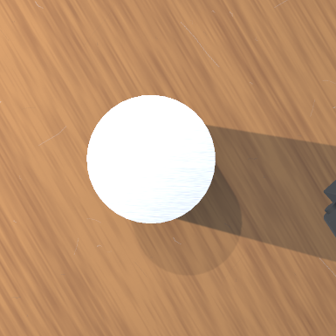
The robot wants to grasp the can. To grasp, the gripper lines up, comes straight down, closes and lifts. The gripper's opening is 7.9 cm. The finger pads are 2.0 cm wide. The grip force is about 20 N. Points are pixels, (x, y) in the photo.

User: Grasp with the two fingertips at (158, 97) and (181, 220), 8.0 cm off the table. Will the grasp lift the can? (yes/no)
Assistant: yes
